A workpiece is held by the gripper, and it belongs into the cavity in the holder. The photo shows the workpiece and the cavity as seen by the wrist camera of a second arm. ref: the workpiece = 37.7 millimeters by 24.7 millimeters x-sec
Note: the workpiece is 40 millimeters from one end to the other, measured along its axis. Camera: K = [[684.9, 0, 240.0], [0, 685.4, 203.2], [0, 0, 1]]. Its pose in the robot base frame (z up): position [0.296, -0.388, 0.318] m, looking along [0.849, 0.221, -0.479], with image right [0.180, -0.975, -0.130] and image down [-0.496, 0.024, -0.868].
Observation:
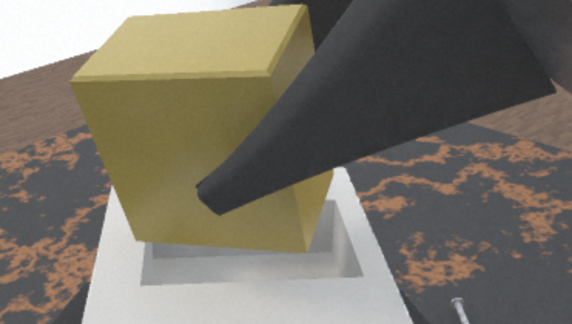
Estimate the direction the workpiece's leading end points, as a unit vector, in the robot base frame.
[0.18, -0.05, -0.98]
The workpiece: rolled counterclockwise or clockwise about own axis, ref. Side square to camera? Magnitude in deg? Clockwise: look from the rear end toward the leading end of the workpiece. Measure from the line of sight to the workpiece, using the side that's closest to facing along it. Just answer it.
clockwise, 28.3°
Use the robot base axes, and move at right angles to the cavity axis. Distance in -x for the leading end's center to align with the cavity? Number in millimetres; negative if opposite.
-2.0
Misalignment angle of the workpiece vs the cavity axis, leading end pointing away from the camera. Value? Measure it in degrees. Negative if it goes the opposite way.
9.6
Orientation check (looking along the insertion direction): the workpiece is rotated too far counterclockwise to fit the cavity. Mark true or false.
False
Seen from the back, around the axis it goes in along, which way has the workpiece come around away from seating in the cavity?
Clockwise
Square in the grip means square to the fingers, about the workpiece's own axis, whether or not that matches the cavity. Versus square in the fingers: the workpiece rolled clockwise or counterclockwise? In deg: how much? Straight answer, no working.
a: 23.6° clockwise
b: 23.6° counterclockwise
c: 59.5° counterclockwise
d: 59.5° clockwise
a
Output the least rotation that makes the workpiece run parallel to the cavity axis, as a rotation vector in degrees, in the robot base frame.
[10, 11, 1]
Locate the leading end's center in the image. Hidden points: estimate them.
[236, 209]
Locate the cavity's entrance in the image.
[247, 238]
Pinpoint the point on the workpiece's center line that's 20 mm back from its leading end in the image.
[215, 133]
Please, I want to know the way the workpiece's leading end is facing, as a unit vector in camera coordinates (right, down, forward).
[0.21, 0.76, 0.62]
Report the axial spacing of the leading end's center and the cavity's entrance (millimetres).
8.3 mm
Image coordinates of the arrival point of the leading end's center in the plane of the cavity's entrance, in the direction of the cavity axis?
[237, 242]
